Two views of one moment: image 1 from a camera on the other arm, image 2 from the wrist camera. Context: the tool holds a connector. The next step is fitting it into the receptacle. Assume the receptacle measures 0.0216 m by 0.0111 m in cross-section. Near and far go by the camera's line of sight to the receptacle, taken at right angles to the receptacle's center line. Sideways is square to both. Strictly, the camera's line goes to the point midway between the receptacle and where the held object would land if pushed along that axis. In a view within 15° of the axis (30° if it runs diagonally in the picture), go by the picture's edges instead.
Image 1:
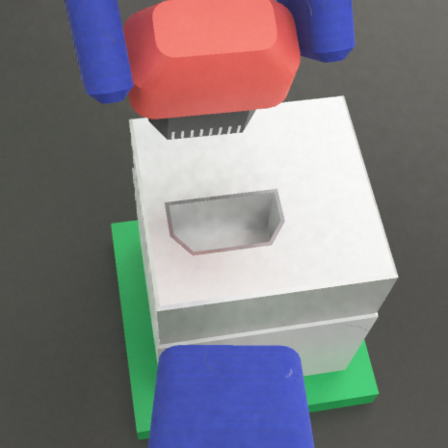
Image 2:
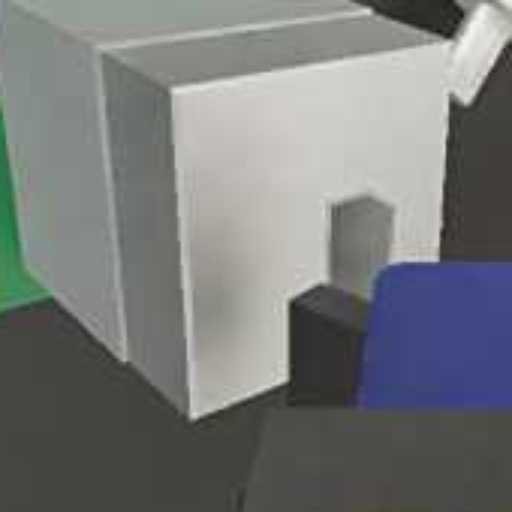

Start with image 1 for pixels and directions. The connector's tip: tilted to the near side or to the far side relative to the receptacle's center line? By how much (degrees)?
far side, 14°
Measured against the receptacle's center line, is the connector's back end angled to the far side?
no
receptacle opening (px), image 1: (226, 222)
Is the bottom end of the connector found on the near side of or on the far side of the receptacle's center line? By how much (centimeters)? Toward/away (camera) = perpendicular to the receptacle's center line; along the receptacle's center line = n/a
far side, 1.67 cm
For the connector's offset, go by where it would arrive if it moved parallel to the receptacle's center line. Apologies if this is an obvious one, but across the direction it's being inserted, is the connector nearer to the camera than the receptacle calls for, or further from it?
further
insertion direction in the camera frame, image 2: [-0.68, -0.36, 0.64]
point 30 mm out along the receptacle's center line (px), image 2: (502, 351)
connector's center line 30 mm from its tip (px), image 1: (214, 32)
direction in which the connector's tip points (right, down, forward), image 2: [-0.84, -0.29, 0.46]
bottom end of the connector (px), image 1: (201, 111)
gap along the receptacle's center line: 1.31 cm
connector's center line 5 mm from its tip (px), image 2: (343, 368)
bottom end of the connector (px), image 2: (313, 355)
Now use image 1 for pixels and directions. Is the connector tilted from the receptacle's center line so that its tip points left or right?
left
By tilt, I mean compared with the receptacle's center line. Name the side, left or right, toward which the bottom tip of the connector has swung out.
left
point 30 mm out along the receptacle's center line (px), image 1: (236, 132)
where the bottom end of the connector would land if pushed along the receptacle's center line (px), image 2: (257, 314)
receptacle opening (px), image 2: (360, 263)
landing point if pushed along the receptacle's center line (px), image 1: (200, 150)
